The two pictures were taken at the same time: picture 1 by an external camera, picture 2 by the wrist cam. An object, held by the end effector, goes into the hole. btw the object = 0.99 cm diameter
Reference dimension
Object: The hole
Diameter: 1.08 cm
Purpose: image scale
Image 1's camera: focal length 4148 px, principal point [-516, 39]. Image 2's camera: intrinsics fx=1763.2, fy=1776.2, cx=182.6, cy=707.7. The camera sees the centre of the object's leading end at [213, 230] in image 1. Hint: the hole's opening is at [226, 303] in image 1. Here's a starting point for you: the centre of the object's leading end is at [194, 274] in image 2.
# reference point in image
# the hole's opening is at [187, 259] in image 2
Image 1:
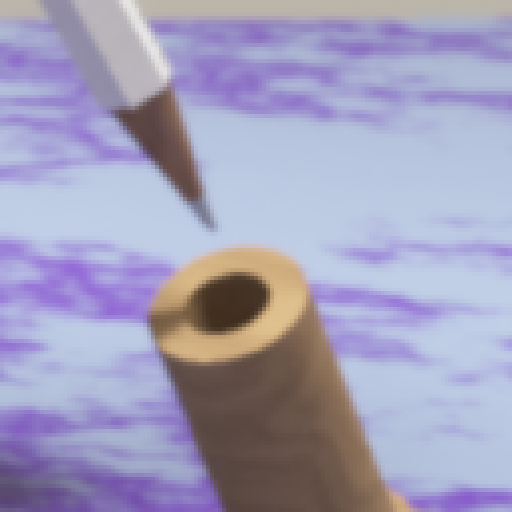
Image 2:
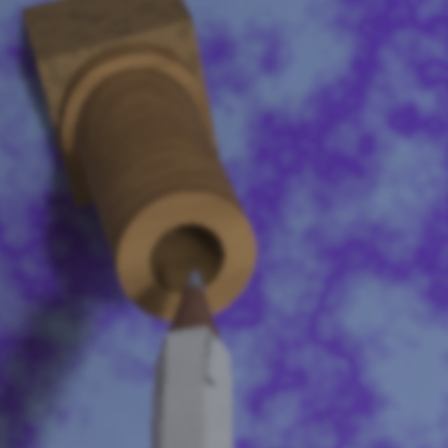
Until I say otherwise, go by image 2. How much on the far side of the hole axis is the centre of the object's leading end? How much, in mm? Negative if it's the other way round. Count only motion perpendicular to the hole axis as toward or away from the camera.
-2.9
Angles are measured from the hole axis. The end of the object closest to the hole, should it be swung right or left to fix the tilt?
It should be swung left.
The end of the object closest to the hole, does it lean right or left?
It leans right.
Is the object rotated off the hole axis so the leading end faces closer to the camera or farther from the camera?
farther
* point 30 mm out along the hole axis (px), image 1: [154, 120]
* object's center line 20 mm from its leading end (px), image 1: [142, 101]
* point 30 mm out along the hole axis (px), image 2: [230, 370]
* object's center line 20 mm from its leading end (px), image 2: [192, 350]
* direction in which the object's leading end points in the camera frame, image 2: [0.02, -0.66, 0.75]
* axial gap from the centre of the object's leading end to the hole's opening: 9.5 mm
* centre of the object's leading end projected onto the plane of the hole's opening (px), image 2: [181, 241]
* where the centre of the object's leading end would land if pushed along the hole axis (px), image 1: [236, 286]
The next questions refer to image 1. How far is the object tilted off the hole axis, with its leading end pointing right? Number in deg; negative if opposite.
6
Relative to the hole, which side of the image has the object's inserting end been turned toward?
Right
